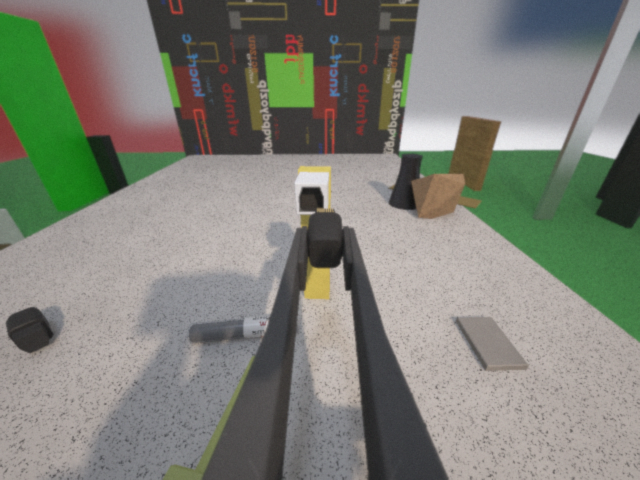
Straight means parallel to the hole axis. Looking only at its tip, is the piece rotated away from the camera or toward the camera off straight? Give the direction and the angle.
Toward the camera, 7°
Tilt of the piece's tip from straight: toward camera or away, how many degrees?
Toward, 7°
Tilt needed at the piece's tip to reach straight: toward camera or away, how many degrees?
Away, 7°
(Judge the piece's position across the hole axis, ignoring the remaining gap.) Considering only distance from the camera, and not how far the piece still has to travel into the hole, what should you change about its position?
Move it closer to the camera
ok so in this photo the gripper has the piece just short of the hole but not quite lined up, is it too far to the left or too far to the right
too far to the right
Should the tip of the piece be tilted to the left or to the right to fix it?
The tip should be tilted to the right.
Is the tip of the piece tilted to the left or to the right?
The tip is tilted to the left.
